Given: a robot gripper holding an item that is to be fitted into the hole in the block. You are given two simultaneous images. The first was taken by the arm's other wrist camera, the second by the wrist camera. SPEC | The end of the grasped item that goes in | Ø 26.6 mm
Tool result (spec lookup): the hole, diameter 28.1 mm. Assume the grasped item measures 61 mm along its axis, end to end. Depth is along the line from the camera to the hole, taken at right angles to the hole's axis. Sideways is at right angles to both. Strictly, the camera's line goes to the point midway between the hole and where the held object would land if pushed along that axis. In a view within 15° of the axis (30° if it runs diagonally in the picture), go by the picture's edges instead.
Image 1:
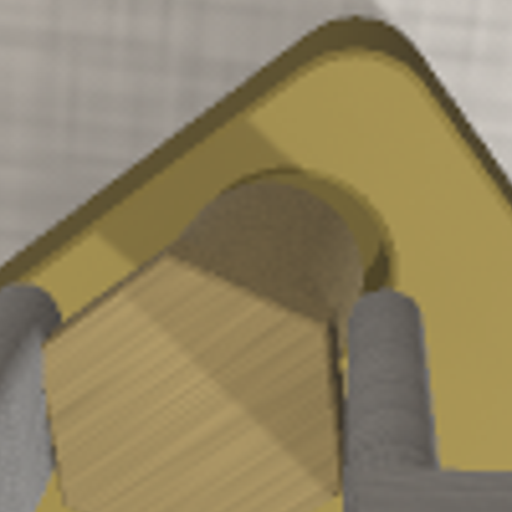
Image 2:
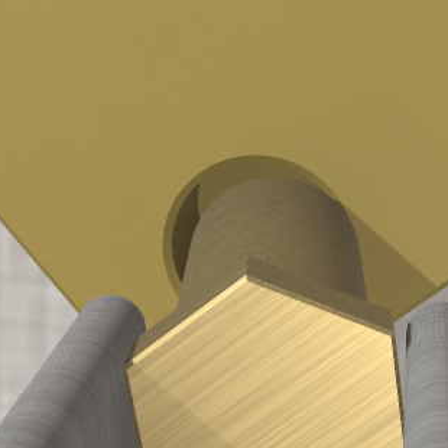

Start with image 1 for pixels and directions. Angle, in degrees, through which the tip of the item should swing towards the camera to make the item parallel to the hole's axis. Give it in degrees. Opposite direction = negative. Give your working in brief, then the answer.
If it were straight, the item would be seen about 17° from end-on
It's seen about 17° from end-on
Its tail end leans 17 - 17 = 0°
So: 0
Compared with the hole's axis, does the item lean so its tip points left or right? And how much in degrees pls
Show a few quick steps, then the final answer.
Tip at (271, 271)
50 mm back along its center line: (209, 385)
If it were straight, that would be at (246, 400)
The difference has a component of 39.8 px left
At about 8.89 px/mm, that's 39.8 / 8.89 = 4.5 mm
Its tail end leans asin(4.5 / 50) = 5° that way, so its tip points right
So: 5° right
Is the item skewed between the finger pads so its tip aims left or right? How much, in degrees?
5° right
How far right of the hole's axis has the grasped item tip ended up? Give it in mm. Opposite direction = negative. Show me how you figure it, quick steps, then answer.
Tip at (271, 271), hole at (291, 271)
Gap along the axis ≈ 1.2 mm
Pushed straight in, it lands at (271, 268)
Its miss has a component of 19.3 px left
Scale that way ≈ 6.95 px/mm
Offset = 19.3 / 6.95 = 2.8 mm
So: -2.8
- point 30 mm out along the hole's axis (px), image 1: (280, 341)
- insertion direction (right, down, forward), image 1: [0.07, -0.38, 0.92]
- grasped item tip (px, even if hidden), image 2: (275, 256)
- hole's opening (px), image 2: (258, 251)
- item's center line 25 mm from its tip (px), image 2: (273, 312)
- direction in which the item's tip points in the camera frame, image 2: [-0.02, -0.42, 0.91]
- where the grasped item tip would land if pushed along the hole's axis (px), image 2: (276, 254)
